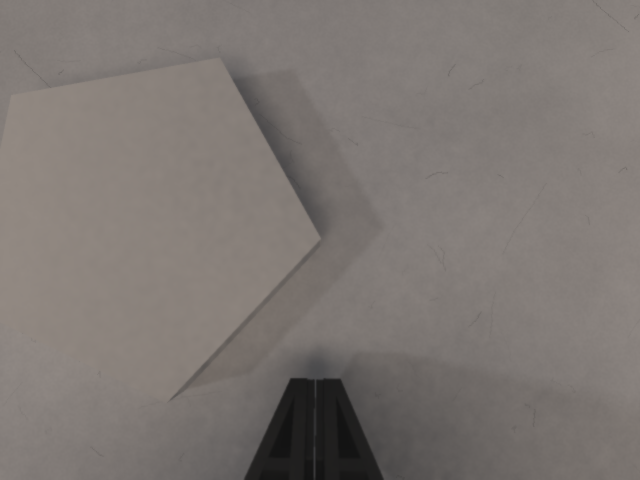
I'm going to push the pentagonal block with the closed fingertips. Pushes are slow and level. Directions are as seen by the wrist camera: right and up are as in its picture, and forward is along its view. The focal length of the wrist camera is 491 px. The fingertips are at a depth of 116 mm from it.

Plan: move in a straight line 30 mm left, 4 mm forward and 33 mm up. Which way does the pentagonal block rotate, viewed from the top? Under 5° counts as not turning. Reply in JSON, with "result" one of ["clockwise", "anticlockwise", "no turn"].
{"result": "no turn"}

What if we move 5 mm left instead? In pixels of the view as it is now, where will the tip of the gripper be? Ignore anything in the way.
(294, 403)

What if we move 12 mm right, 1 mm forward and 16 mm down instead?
(364, 468)
